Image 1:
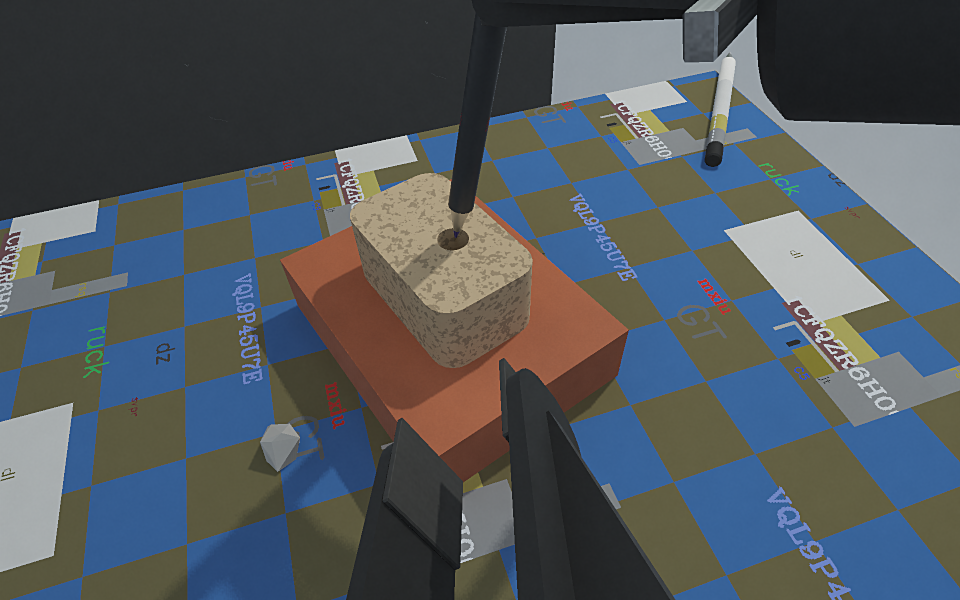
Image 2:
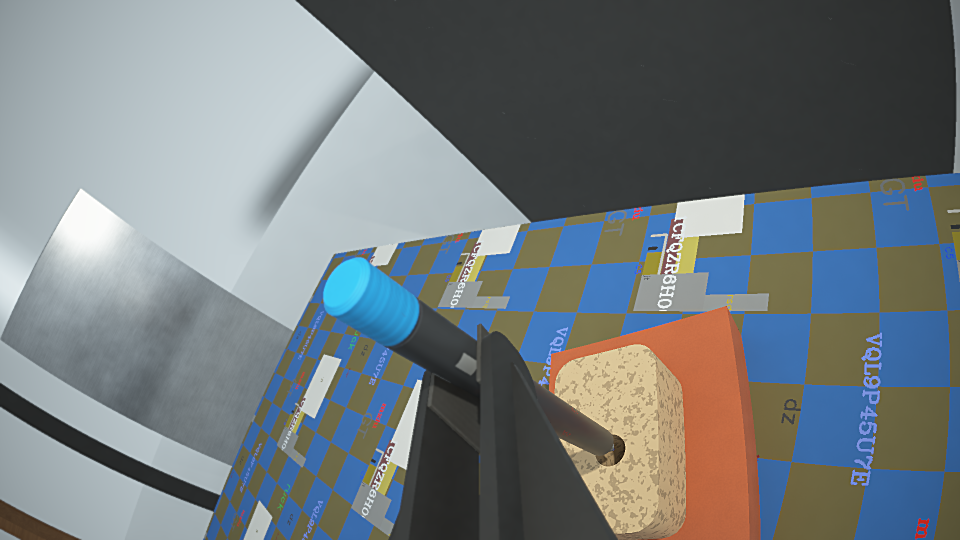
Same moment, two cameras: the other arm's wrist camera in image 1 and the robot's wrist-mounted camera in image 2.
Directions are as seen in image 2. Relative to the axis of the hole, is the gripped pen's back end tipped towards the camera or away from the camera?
towards
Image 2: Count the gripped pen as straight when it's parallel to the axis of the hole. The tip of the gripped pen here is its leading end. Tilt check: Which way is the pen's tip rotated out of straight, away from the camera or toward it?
The tip is rotated 10° away from the camera.
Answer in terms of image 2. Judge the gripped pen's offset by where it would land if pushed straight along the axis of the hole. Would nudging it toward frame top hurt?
Yes
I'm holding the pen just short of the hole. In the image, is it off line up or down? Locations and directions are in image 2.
up
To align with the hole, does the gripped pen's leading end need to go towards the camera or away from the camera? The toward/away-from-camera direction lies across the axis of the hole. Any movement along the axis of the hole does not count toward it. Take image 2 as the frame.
away
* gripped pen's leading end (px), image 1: x=455, y=236
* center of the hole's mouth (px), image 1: x=453, y=239
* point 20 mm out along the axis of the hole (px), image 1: x=449, y=201
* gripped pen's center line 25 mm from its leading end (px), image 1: x=463, y=189
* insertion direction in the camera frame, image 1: [0.03, 0.65, 0.76]
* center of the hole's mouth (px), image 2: x=610, y=450
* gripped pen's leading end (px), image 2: x=613, y=449
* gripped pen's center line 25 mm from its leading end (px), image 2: x=593, y=438
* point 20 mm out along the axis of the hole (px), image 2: x=586, y=437
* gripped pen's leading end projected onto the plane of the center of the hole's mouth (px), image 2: x=613, y=449
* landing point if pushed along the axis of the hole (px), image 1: x=455, y=237
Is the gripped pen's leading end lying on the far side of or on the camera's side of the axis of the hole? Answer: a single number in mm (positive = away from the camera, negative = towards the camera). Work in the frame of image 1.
0.9
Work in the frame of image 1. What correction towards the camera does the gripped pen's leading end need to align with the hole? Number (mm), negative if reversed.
0.9
